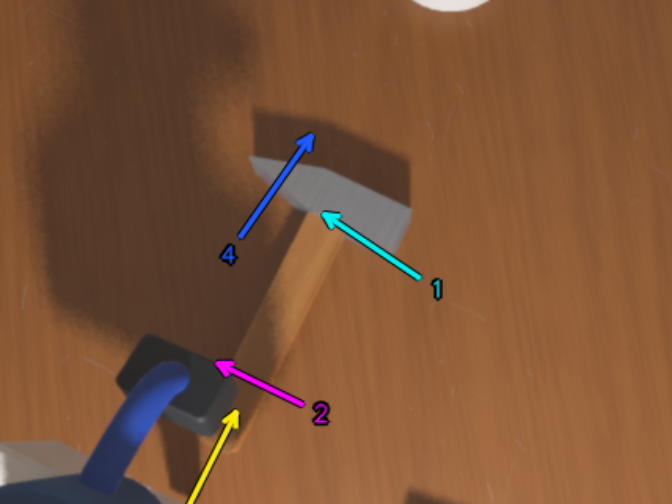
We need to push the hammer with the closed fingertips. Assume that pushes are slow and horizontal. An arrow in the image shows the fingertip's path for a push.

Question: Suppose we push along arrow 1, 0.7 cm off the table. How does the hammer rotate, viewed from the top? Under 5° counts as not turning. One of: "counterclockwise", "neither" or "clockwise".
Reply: neither
